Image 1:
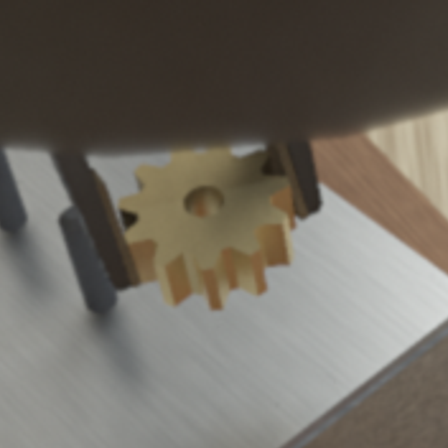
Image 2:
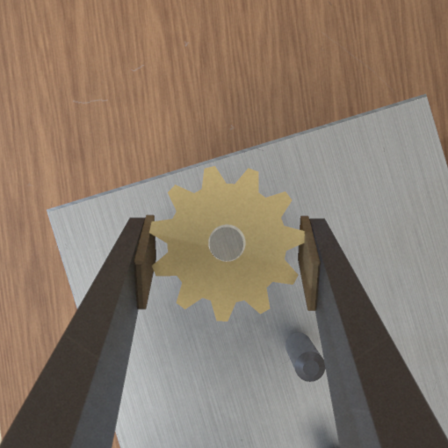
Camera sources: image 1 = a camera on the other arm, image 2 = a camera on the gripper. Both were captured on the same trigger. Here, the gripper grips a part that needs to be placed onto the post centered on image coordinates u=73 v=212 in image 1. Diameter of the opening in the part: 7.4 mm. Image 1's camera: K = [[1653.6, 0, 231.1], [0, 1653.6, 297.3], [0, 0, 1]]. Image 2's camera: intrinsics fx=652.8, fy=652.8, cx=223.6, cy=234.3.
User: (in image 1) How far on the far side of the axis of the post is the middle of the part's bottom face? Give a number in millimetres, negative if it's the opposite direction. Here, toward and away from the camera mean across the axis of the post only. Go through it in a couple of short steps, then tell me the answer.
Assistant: Image 1: leading end at (213, 243), post at (73, 212)
Image 2: leading end at (226, 243), post at (311, 368)
Let g be the gap along the axis, d the offset away from image 1's camera, and s the offset to the right in image 1
s ≈ 24.0 mm
In image 1 it looks -13.1 mm out along the axis: 0.72 g + 0.69 d - 0.04 s = -13.1
In image 2 it looks -3.1 mm across the axis (right is positive): -0.62 d - 0.79 s = -3.1
Solving: g = 7.7 mm, d = -25.6 mm
Answer: -25.6
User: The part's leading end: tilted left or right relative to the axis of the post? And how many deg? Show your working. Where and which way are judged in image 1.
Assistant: Leading end at (213, 243)
10 mm back along its center line: (205, 208)
If it were straight, that would be at (204, 206)
The difference has a component of 0.0 px left
At about 5.56 px/mm, that's 0.0 / 5.56 = 0.0 mm
Its tail end leans asin(0.0 / 10) = 0° that way
Answer: 0°
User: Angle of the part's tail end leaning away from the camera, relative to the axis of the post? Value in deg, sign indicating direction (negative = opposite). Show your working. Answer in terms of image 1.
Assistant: If it were straight, the part would be seen about 44° from end-on
It's seen about 40° from end-on
Its tail end leans 44 - 40 = 4° towards the camera, so its leading end points away from the camera
Answer: -4
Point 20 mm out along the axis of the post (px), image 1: (50, 139)
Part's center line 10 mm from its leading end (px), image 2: (226, 243)
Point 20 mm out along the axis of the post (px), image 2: (323, 391)
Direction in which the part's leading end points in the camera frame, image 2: [0.00, 0.03, 1.00]
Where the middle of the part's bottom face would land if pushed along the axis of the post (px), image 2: (226, 242)
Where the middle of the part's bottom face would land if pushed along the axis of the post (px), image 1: (219, 270)
